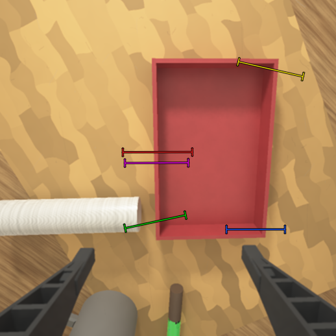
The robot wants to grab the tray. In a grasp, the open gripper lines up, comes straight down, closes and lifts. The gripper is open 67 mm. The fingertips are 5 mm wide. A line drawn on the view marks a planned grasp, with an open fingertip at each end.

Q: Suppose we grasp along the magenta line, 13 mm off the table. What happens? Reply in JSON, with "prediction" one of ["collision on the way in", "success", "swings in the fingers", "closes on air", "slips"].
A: {"prediction": "success"}
